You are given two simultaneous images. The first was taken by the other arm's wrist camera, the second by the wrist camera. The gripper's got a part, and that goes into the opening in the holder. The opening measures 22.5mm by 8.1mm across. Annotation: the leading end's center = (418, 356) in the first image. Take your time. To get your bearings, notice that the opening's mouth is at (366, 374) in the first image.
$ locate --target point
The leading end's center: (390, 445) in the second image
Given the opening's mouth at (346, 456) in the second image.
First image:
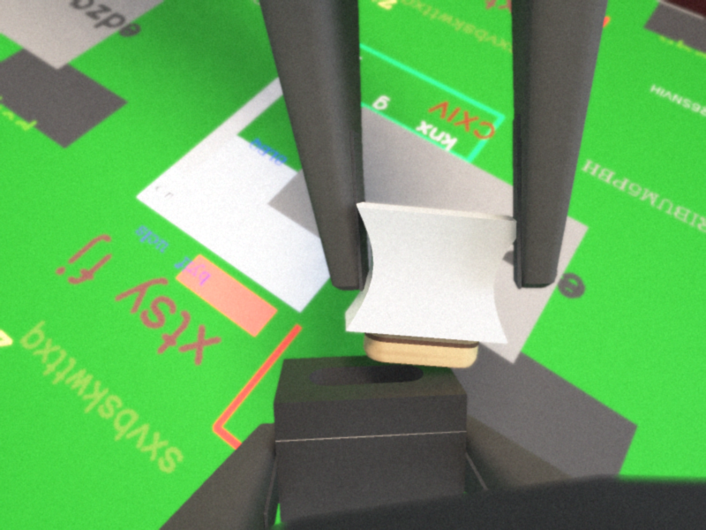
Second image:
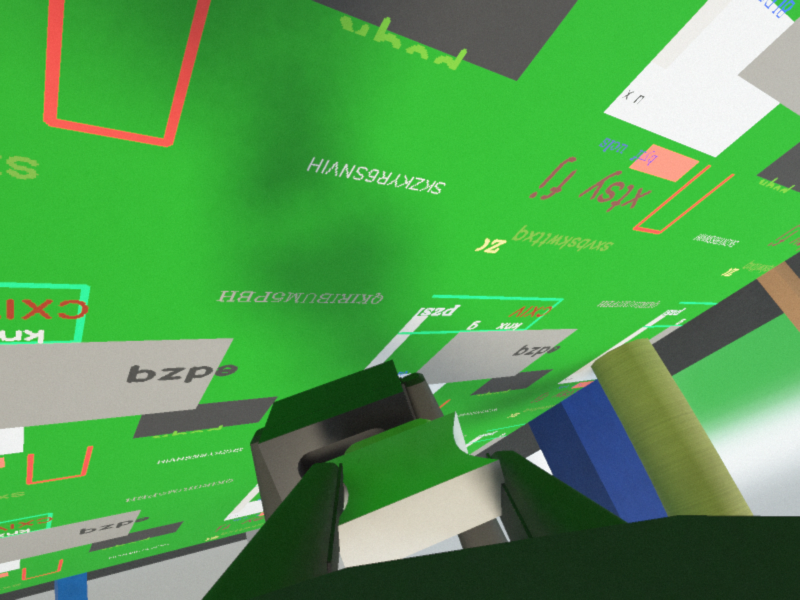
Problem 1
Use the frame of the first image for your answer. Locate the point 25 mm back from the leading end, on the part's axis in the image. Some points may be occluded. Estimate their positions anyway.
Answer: (435, 230)
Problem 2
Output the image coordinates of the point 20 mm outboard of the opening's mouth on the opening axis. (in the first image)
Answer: (364, 274)
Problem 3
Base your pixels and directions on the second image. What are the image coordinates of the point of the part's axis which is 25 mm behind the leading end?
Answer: (420, 507)
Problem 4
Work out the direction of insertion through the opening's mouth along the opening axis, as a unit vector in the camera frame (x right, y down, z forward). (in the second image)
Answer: [-0.11, -0.16, 0.98]
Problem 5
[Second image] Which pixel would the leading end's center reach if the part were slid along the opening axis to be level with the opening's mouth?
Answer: (389, 439)
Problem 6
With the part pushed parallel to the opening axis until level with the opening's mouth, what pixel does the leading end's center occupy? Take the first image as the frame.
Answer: (418, 371)
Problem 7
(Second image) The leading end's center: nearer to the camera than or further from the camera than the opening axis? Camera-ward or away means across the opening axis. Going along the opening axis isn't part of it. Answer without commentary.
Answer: Nearer
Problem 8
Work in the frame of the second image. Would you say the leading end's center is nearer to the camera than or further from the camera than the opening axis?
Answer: Nearer
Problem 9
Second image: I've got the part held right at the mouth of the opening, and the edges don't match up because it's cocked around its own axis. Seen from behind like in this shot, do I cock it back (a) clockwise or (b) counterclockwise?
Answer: b
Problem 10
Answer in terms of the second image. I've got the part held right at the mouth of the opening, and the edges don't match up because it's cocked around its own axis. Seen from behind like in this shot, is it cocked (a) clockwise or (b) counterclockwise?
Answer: a
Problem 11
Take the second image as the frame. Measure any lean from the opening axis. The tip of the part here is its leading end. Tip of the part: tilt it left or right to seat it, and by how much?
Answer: Right by 7°
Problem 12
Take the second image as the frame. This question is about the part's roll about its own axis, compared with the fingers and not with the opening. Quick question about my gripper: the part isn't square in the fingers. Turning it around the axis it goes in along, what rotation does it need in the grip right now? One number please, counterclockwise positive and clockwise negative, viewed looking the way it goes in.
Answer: -15°
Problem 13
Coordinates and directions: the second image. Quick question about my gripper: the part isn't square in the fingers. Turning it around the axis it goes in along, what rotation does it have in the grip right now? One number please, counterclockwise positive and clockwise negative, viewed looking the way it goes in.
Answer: 15°
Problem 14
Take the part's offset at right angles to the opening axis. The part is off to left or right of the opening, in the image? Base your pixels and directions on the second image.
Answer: Right
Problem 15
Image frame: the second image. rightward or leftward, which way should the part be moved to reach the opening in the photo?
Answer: leftward
